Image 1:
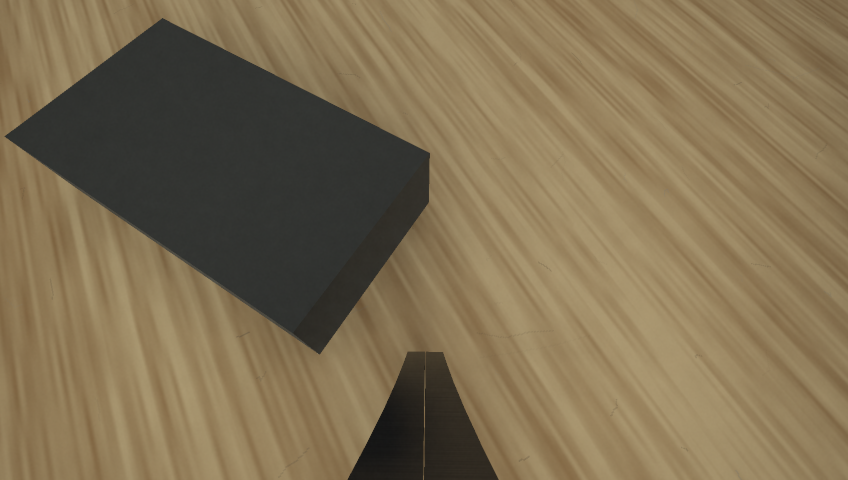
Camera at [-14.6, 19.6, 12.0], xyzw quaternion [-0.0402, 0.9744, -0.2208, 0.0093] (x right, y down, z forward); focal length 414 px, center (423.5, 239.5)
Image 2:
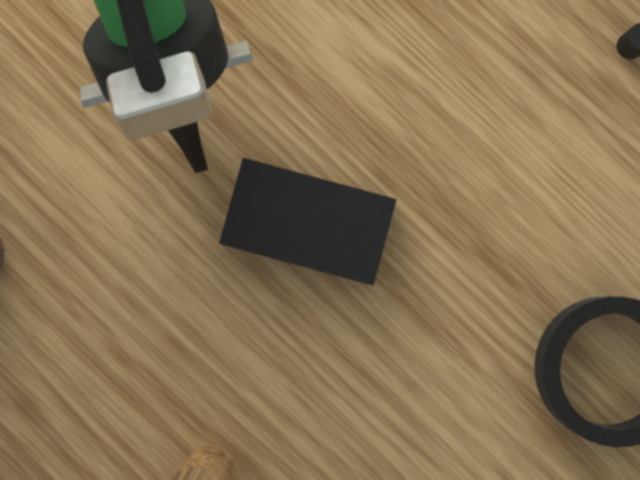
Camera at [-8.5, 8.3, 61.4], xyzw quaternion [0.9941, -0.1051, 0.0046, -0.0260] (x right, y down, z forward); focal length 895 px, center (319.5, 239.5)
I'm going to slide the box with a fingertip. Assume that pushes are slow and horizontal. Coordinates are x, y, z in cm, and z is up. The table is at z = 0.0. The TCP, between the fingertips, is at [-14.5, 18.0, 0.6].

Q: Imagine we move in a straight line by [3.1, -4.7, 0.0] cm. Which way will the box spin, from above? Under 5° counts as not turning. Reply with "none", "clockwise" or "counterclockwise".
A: counterclockwise

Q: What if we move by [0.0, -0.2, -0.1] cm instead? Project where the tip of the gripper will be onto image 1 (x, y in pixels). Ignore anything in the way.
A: [425, 365]

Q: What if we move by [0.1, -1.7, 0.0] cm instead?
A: [428, 308]
